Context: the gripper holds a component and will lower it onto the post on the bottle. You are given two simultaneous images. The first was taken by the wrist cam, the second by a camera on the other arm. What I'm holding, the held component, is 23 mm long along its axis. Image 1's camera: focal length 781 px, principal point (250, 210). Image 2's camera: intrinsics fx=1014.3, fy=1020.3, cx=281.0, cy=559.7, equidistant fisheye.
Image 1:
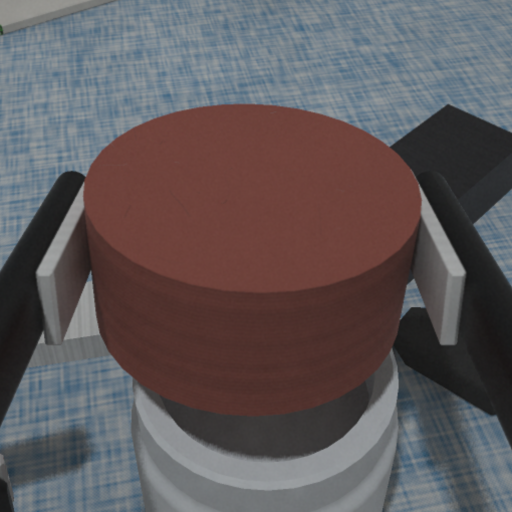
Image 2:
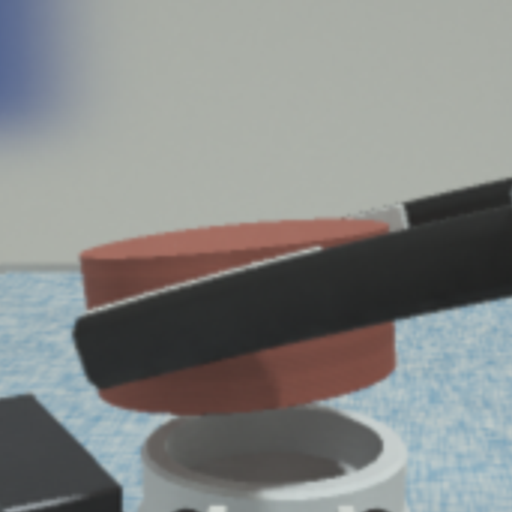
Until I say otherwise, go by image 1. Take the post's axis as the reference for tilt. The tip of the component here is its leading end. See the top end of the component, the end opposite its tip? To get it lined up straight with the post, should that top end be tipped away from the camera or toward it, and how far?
Toward the camera, 6 degrees.
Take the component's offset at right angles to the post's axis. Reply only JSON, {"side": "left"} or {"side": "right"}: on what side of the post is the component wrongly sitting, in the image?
{"side": "left"}
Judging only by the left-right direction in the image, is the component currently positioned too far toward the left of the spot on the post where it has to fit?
Yes
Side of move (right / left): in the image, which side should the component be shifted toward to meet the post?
Right
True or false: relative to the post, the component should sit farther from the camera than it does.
False
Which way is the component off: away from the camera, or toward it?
away
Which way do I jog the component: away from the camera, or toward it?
toward
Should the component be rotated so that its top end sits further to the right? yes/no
no
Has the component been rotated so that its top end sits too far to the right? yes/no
yes
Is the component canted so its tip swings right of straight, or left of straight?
Left
